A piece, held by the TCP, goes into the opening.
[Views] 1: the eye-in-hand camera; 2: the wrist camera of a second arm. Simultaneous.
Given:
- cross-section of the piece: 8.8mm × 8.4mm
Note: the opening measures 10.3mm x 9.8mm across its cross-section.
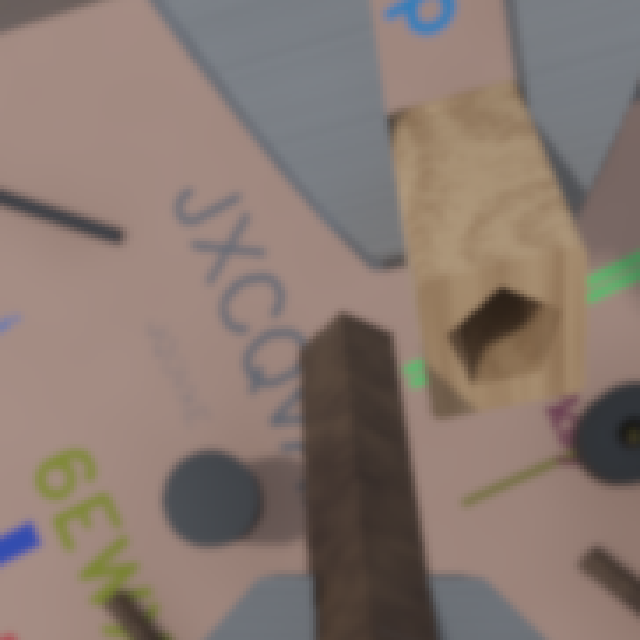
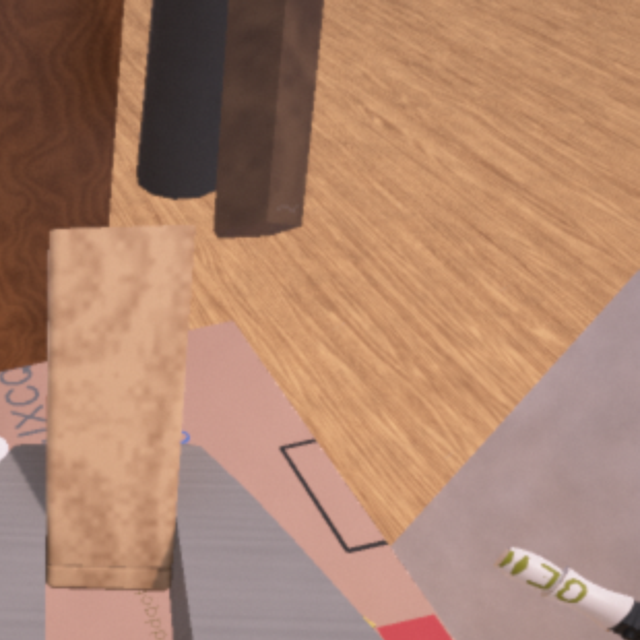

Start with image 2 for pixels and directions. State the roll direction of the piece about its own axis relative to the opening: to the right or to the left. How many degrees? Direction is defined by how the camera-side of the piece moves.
2° left

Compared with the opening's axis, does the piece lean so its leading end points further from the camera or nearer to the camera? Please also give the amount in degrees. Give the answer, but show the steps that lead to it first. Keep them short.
Leading end at [253, 231]
20 mm back along its center line: [270, 15]
If it were straight, that would be at [271, 14]
The difference has a component of 0.3 px further from the camera
At about 5.44 px/mm, that's 0.3 / 5.44 = 0.1 mm
Its tail end leans asin(0.1 / 20) = 0° that way
So: 0°
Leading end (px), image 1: [347, 354]
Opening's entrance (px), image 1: [504, 339]
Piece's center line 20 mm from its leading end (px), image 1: [359, 487]
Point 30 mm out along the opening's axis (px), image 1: [563, 554]
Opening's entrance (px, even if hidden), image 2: [114, 240]
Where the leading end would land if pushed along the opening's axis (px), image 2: [252, 232]
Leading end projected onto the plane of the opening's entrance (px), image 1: [347, 353]
